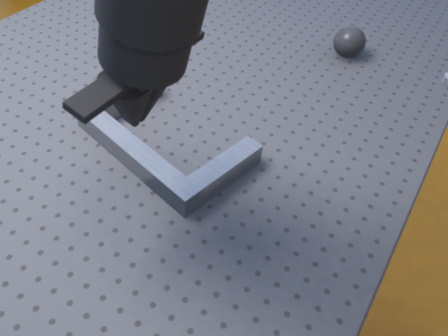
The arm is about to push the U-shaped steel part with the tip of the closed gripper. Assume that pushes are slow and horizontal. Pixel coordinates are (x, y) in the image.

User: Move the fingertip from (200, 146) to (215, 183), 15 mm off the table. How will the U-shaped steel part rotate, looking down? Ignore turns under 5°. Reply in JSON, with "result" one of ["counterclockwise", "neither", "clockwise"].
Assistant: {"result": "clockwise"}
